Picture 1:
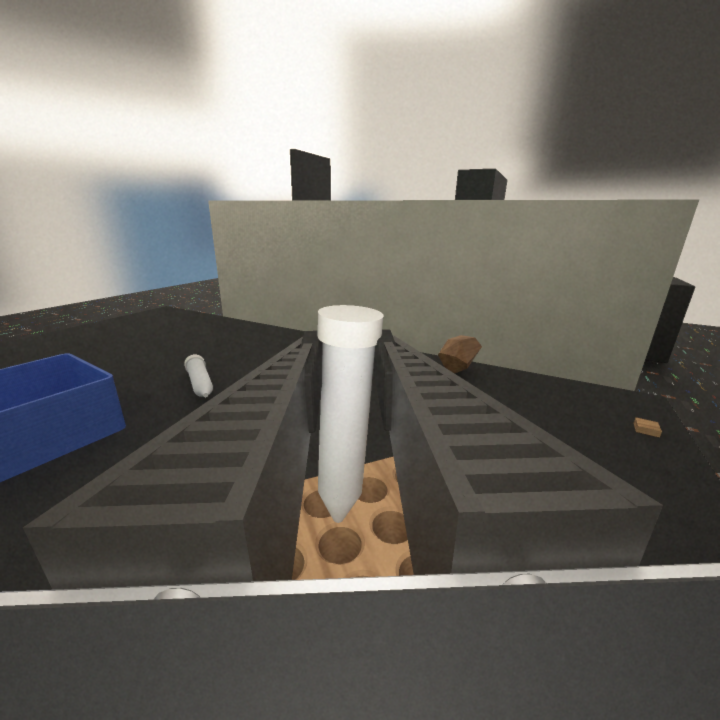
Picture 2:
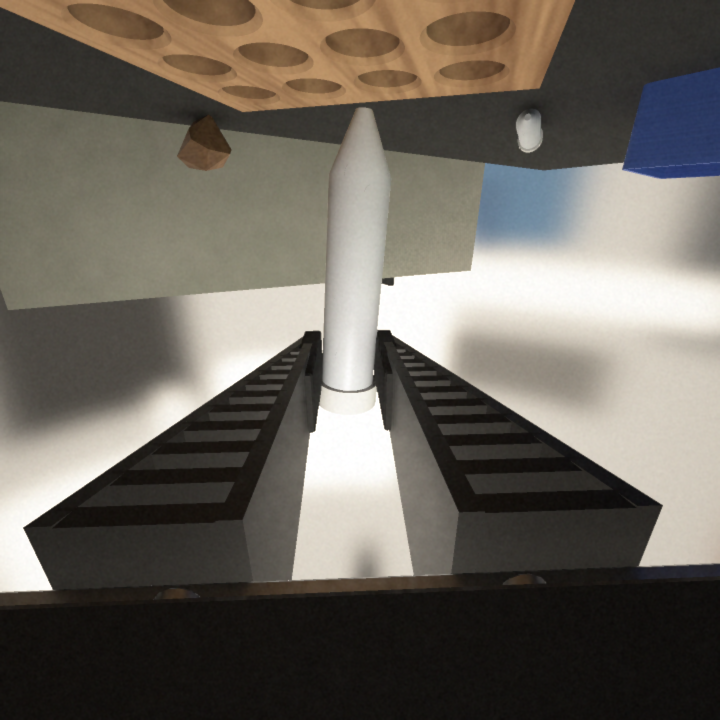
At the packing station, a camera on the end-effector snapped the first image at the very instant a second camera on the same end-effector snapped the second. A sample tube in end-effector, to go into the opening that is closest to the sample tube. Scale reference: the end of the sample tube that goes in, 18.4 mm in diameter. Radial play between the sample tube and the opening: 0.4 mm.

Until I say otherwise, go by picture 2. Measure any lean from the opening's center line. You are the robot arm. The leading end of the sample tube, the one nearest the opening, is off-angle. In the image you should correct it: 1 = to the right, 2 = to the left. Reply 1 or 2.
2
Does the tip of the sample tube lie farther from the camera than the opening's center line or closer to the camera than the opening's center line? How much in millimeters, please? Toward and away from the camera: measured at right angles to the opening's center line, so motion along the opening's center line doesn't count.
farther, 0.4 mm
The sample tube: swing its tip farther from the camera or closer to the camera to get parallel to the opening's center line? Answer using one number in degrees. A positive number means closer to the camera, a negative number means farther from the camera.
0
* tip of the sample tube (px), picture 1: (338, 518)
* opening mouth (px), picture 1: (340, 541)
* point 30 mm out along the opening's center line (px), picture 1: (340, 488)
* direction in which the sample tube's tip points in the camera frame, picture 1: [-0.07, 0.93, 0.36]
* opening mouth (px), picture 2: (362, 49)
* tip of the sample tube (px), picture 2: (364, 109)
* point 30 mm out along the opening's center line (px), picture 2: (360, 177)
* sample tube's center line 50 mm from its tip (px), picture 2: (353, 289)
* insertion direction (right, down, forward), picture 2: [0.02, -0.93, -0.37]
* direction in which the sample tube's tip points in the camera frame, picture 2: [0.07, -0.93, -0.37]
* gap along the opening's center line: 13.3 mm
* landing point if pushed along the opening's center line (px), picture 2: (365, 50)
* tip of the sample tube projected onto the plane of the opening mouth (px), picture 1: (338, 541)
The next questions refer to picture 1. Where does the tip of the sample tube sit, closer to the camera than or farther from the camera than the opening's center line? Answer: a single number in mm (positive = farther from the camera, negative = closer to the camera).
+0.4
